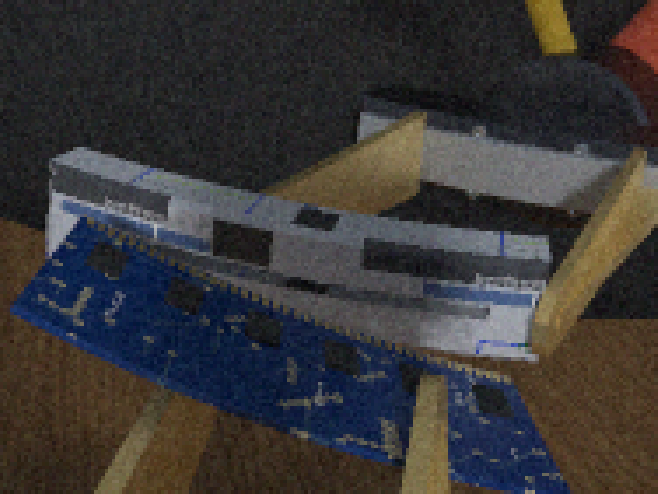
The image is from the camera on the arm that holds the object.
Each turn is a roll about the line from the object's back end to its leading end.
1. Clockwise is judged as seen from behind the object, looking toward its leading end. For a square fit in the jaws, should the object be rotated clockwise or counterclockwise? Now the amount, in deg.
Counterclockwise, 25 deg
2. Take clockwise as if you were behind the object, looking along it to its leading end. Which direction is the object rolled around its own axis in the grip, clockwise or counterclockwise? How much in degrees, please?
Clockwise, 25 deg
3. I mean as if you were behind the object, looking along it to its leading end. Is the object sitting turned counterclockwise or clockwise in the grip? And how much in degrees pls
Clockwise, 25 deg
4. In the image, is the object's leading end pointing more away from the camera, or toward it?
Away
